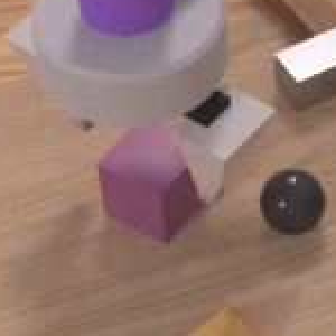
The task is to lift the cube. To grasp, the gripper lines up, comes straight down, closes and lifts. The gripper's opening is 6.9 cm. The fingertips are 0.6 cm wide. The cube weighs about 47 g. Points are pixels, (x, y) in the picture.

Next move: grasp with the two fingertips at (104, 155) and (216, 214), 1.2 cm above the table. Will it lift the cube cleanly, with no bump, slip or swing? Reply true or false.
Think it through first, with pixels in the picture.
Way in: clear.
The fingers overlap it by 2.6 cm from their tips.
Width at the pads: 3.7 cm
Once gripped, the pads press on it head-on.
Weight: about 47 g
Center of mass: (154, 180), 0.4 cm horizontally from the middle of where it's gripped
The pads can hold that.
Answer: true
